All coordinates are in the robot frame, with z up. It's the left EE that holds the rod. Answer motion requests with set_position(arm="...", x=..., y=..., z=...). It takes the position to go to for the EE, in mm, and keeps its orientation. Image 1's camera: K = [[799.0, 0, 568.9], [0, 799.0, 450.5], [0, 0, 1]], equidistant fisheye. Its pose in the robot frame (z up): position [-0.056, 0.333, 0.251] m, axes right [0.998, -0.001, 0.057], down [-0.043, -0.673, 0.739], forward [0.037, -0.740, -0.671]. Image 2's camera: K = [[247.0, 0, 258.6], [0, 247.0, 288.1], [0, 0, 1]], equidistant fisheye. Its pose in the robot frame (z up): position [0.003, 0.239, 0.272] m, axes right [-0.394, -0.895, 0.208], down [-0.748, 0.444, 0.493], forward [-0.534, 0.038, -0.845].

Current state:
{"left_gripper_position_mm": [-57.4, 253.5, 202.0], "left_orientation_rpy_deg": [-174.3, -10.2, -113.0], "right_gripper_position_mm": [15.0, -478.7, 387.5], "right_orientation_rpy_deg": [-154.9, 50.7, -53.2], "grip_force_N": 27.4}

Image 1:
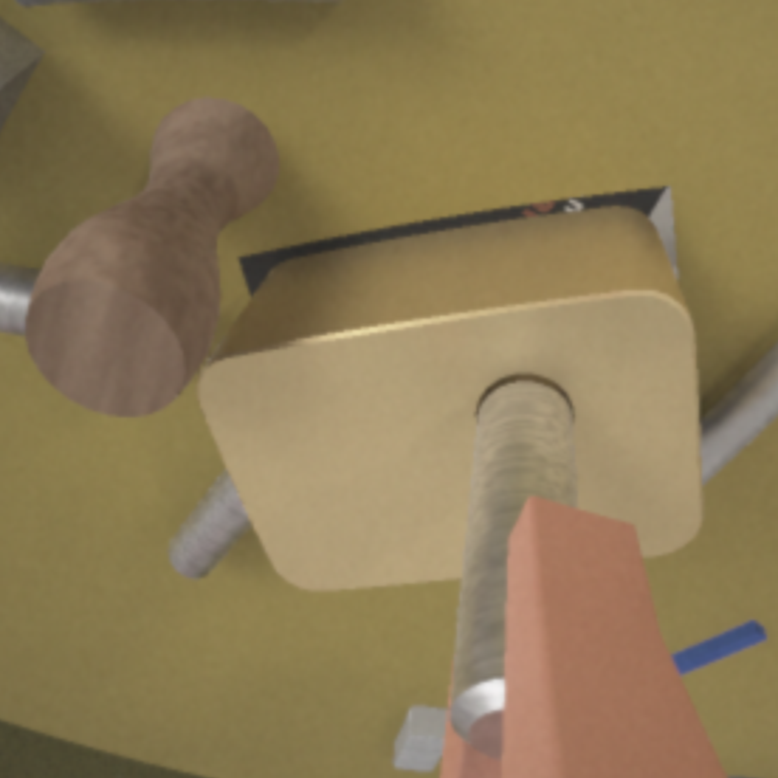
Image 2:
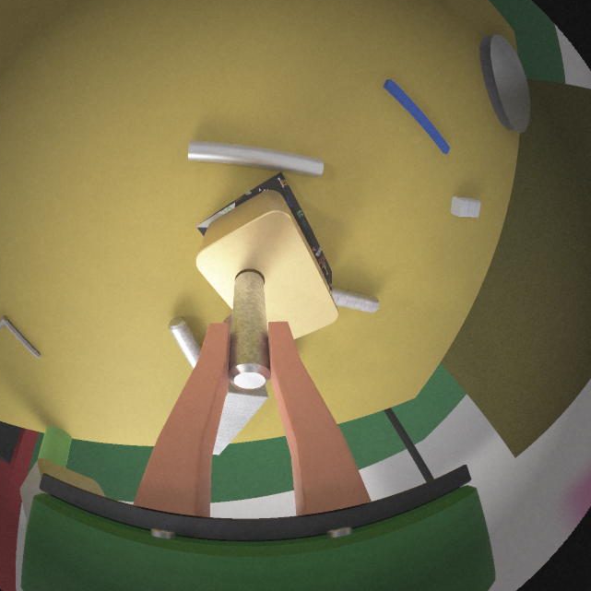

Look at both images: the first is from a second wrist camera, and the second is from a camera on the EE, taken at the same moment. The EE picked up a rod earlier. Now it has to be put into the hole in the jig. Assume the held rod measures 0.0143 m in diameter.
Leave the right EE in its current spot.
set_position(arm="right", x=15.0, y=-478.7, z=387.5)
